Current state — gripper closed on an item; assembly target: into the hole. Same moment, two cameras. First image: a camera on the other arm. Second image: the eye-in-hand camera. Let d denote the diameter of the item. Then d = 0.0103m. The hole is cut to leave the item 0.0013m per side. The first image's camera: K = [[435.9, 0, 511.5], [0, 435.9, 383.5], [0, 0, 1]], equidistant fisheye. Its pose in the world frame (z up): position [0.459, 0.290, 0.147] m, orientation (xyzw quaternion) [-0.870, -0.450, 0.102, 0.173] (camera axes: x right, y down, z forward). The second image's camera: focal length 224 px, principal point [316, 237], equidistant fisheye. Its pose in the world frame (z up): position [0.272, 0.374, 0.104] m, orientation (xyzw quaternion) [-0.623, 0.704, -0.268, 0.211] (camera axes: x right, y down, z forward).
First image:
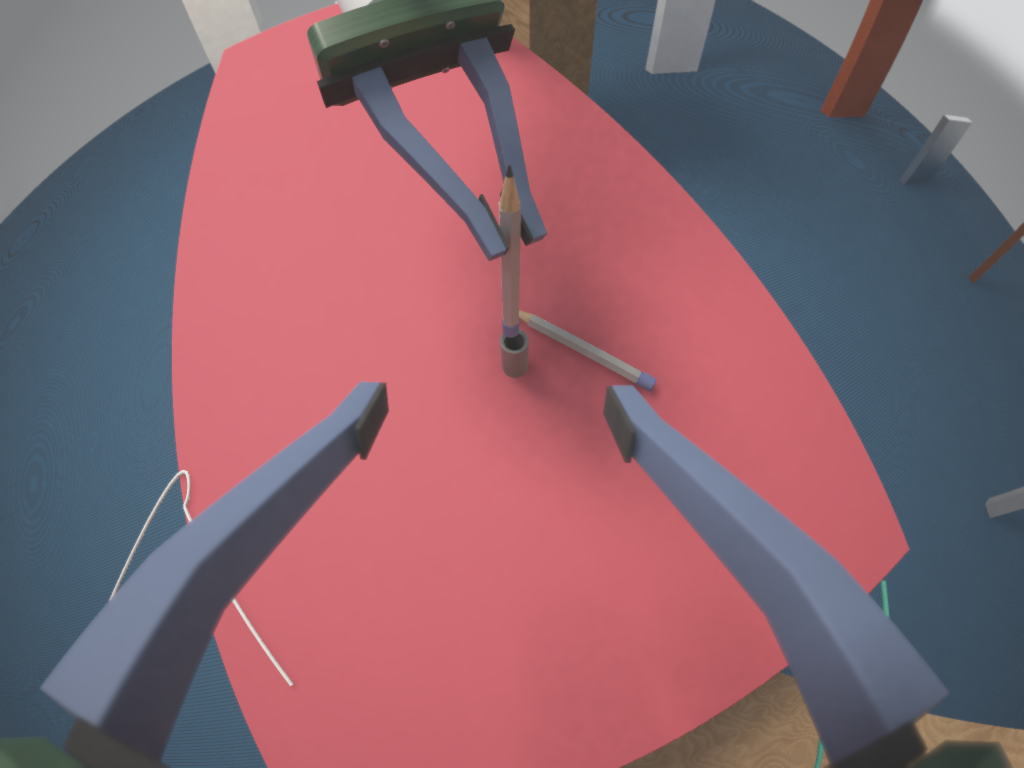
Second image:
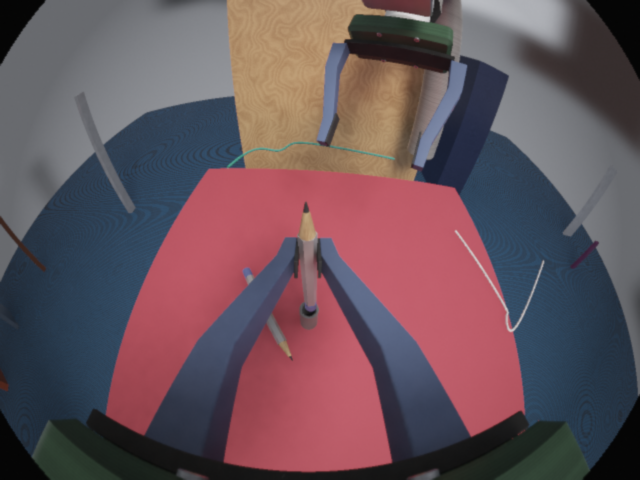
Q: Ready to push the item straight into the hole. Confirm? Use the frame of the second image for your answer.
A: No. Shift the item 1 mm to the left and 1 mm further from the camera. Then slide it straight in.
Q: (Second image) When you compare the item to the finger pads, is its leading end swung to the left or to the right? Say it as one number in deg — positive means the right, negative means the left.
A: 2
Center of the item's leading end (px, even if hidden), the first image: [510, 331]
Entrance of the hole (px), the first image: [514, 340]
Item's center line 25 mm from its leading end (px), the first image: [510, 307]
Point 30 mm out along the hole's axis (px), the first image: [513, 315]
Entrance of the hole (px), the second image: [309, 309]
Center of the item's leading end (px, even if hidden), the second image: [310, 306]
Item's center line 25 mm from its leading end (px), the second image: [310, 295]
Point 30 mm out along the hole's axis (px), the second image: [309, 296]
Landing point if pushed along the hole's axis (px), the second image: [310, 310]
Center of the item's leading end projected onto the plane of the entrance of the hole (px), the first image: [511, 339]
